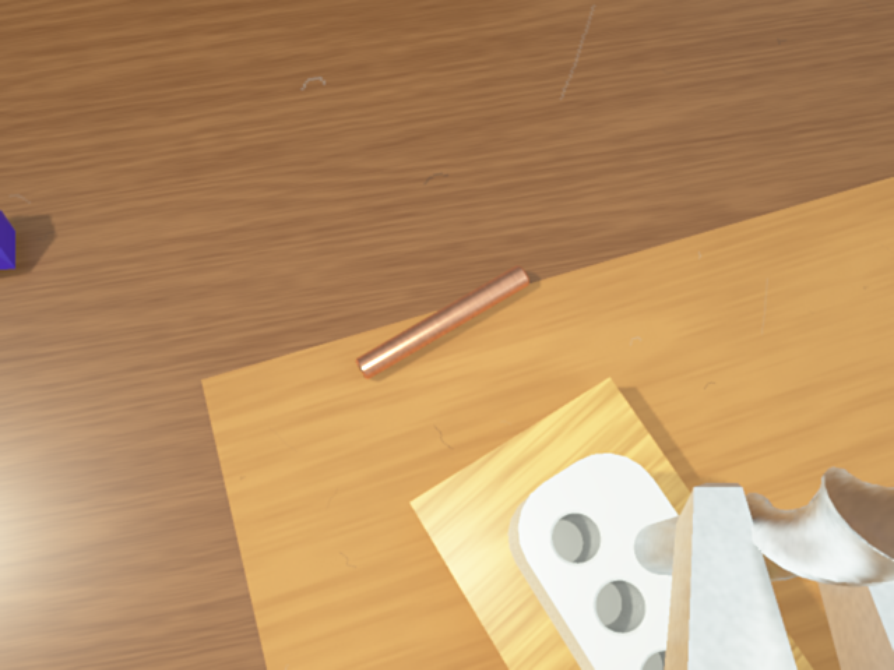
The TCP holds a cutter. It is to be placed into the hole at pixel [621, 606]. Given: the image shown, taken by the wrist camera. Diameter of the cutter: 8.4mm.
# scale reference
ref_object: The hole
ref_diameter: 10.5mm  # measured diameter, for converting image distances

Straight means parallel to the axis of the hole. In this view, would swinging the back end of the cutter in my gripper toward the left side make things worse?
Yes

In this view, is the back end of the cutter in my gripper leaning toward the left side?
Yes

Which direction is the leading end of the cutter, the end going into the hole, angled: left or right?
right

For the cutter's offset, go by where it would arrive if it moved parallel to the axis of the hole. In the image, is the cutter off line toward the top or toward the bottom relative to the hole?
Toward the top

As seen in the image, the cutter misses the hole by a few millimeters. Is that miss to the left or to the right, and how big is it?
To the left, 0.6 mm

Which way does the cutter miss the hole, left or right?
left
